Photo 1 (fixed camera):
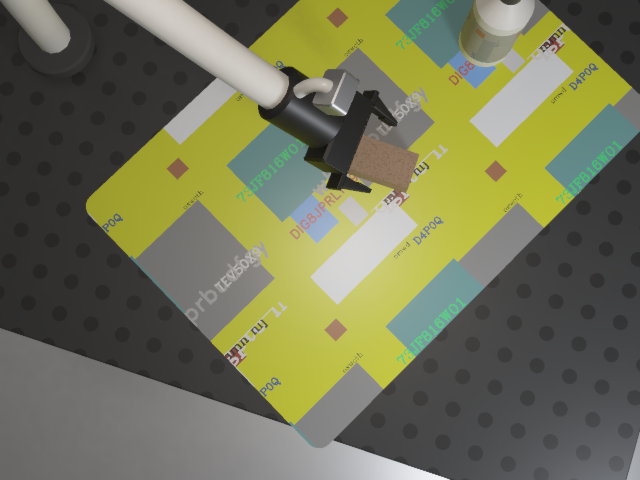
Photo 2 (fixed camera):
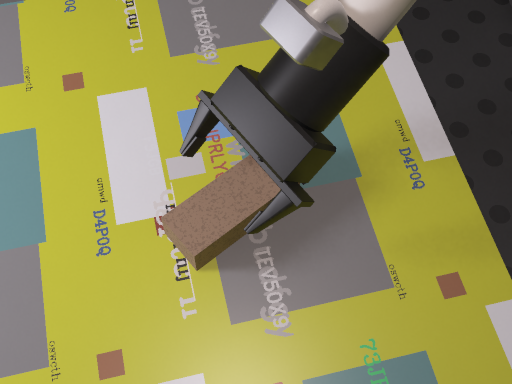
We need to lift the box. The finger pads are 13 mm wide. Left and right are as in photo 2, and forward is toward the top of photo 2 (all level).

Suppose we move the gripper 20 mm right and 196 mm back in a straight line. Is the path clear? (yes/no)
no
